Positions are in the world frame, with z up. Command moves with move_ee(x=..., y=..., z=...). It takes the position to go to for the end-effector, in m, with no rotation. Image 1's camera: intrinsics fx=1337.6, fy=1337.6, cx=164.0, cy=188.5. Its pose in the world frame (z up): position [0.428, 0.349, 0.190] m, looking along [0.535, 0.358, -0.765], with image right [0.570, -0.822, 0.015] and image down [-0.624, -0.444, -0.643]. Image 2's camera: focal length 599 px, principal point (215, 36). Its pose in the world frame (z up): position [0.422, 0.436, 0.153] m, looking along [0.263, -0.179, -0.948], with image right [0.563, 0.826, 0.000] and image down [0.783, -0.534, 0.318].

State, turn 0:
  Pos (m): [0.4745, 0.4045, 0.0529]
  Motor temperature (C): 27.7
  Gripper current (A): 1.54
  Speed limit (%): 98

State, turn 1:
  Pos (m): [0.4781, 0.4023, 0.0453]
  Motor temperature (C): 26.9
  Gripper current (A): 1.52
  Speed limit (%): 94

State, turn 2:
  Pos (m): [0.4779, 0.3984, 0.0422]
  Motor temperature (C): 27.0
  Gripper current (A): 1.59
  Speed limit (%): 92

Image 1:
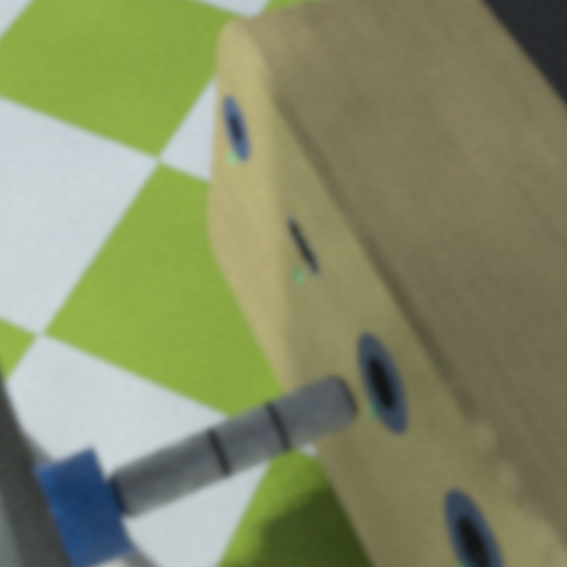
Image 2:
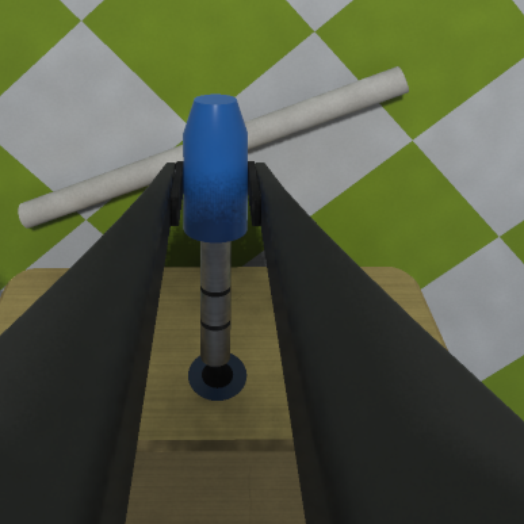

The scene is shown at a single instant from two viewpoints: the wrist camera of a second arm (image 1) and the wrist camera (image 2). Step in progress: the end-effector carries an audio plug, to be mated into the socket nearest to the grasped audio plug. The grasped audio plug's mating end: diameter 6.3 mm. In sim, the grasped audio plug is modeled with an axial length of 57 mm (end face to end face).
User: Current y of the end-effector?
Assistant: 0.3984 m

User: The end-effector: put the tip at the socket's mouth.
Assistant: move_ee(x=0.4818, y=0.3962, z=0.0418)

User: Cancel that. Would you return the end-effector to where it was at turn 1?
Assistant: move_ee(x=0.4781, y=0.4023, z=0.0453)

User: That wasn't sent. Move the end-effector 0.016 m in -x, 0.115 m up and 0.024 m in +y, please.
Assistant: move_ee(x=0.4619, y=0.4224, z=0.1572)
